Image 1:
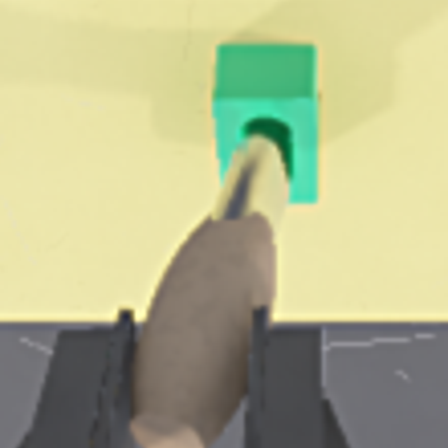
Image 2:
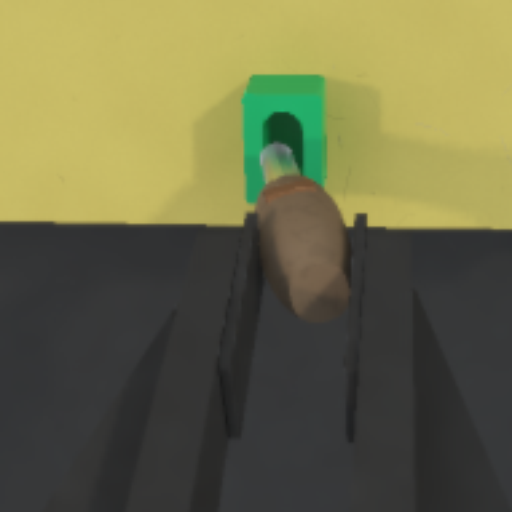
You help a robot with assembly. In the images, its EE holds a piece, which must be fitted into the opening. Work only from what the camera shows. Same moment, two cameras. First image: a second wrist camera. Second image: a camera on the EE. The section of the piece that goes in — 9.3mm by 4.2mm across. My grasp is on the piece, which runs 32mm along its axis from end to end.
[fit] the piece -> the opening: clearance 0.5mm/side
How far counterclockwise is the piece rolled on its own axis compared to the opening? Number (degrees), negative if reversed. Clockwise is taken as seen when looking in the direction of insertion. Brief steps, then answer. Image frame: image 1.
Across its tip, its midline runs from (245, 169) to (284, 170)
Matched to the opening, that would run from (244, 166) to (284, 172)
So it's rolled about 11° counterclockwise
Final answer: 11
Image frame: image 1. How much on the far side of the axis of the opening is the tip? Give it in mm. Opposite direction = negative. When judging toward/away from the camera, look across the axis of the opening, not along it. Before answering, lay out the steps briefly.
Image 1: tip at (264, 169), opening at (267, 154)
Image 2: tip at (280, 175), opening at (282, 150)
Let g be the gap along the axis, d the offset away from image 1's camera, and s the offset to the right in image 1
s ≈ -0.2 mm
In image 1 it looks 1.4 mm out along the axis: 0.72 g + 0.7 d = 1.4
In image 2 it looks 3.1 mm out along the axis: 0.37 g - 0.91 d + 0.17 s = 3.1
Solving: g = 3.8 mm, d = -1.9 mm
Final answer: -1.9
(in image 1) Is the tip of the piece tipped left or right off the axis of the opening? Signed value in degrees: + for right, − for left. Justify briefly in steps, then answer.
Tip at (264, 169)
30 mm back along its center line: (173, 421)
If it were straight, that would be at (252, 429)
The difference has a component of 79.6 px left
At about 11.95 px/mm, that's 79.6 / 11.95 = 6.7 mm
Its rear end leans asin(6.7 / 30) = 13° that way, so its tip points right
Final answer: 13
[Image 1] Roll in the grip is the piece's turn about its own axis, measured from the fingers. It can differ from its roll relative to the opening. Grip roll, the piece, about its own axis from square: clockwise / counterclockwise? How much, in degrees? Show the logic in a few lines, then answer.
Across its tip, its midline runs from (245, 169) to (284, 170)
Square in the fingers, that would run from (244, 166) to (284, 172)
So it's rolled about 11° counterclockwise
Final answer: Counterclockwise, 11 degrees
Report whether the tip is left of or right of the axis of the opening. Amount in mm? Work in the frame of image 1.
Left, 0.2 mm
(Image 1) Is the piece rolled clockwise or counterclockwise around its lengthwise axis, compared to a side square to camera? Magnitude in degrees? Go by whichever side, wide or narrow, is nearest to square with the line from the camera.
Counterclockwise, 27 degrees
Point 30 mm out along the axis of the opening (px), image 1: (255, 403)
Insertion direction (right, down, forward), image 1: [0.01, -0.77, 0.63]
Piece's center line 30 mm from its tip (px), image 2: (317, 285)
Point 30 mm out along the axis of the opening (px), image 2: (255, 254)
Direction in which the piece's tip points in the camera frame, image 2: [-0.23, -0.39, 0.89]
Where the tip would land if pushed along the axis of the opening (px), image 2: (283, 164)
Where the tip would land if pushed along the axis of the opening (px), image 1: (266, 141)
